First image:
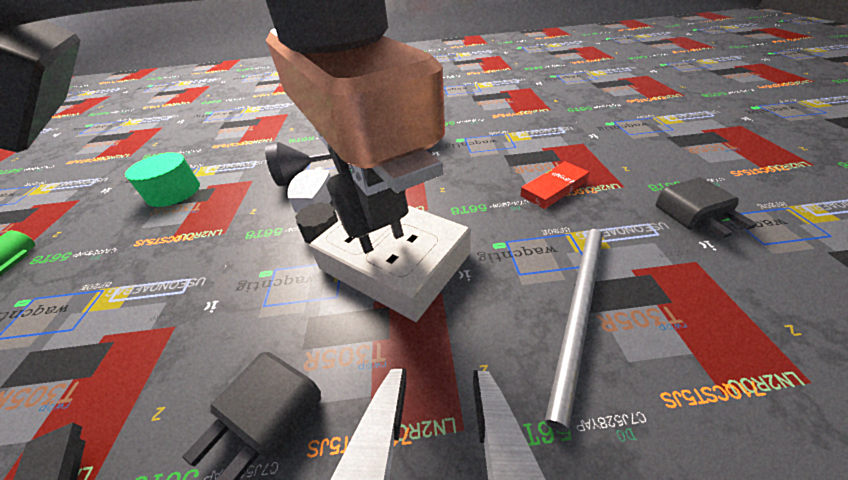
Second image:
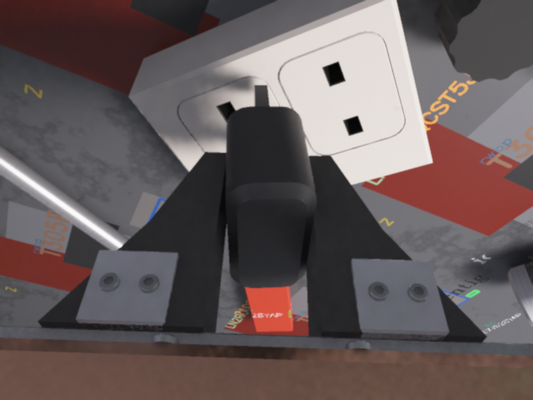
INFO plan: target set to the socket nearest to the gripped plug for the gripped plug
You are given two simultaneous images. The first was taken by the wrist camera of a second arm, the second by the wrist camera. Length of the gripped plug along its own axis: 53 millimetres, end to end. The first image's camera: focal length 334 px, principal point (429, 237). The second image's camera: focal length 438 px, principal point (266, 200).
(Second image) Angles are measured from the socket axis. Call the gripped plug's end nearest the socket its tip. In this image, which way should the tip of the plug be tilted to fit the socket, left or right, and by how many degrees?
Right, 5 degrees
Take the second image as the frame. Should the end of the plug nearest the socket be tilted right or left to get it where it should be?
right
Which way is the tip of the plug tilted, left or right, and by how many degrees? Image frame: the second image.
Left, 5 degrees
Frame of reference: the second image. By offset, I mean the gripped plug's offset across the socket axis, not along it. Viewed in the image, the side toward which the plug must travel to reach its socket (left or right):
Left
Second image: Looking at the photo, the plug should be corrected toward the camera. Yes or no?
No
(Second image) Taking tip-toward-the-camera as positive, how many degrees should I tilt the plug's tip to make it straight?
3 degrees
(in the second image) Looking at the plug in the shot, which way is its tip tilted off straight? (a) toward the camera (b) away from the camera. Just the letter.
b
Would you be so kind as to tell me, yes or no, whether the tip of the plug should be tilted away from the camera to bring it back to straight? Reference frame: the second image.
No
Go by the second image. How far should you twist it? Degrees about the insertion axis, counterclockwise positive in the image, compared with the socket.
+25
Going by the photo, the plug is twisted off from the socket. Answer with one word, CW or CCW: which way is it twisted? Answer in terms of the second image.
CW
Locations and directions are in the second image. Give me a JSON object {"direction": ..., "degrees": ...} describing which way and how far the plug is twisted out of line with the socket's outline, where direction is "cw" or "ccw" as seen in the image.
{"direction": "cw", "degrees": 25}
